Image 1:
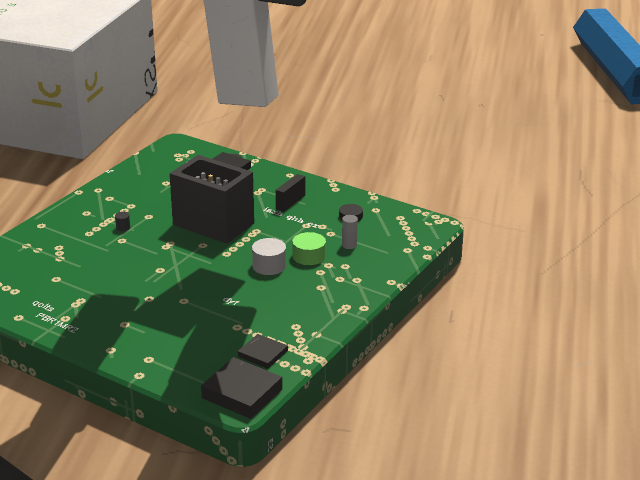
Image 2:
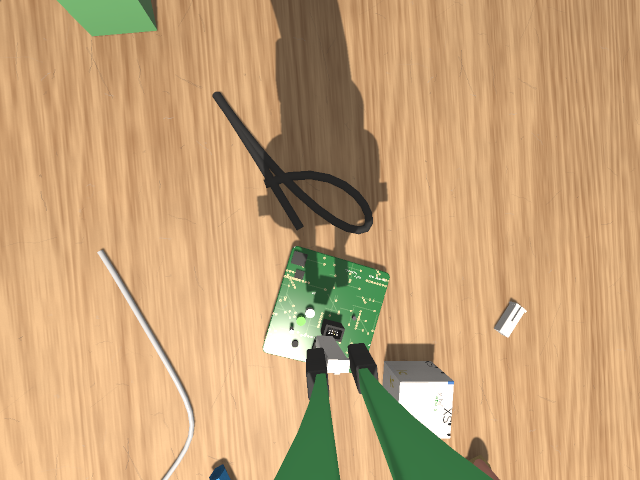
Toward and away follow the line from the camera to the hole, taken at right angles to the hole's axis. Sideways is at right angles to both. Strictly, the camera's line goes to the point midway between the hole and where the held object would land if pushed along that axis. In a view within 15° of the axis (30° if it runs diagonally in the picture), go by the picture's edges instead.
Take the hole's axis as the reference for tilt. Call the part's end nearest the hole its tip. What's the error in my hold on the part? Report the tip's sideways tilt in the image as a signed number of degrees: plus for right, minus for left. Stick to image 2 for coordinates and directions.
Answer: -5.4°

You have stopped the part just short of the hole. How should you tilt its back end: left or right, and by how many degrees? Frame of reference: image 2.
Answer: Left, 5.4°

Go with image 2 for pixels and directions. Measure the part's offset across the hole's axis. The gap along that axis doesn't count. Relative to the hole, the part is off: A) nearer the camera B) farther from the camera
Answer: A

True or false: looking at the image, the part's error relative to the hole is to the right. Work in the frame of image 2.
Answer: False

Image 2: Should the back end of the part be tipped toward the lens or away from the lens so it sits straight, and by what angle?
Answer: Toward the lens, 4.6°

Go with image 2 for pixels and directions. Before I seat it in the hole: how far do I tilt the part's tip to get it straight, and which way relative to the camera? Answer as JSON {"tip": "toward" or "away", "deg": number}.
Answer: {"tip": "away", "deg": 4.6}

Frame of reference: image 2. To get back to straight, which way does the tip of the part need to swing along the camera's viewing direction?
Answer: Away from the camera

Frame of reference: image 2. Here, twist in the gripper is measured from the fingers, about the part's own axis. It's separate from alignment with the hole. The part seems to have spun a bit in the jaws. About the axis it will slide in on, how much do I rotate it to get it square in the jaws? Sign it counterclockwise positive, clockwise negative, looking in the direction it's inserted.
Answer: 13.5°

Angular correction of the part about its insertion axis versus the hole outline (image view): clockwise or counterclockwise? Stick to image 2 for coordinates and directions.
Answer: clockwise

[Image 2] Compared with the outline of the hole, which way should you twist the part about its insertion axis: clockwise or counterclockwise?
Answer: Twist it clockwise.

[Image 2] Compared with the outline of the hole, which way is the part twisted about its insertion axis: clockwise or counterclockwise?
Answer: It's twisted counterclockwise.
